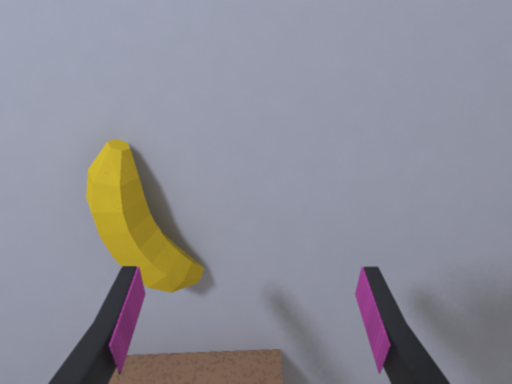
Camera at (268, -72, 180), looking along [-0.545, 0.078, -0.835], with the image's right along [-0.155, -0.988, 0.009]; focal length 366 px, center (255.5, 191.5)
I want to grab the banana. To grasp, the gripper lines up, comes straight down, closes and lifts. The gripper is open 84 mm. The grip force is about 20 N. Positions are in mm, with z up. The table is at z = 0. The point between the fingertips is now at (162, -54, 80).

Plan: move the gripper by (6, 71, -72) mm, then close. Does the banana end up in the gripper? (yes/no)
yes
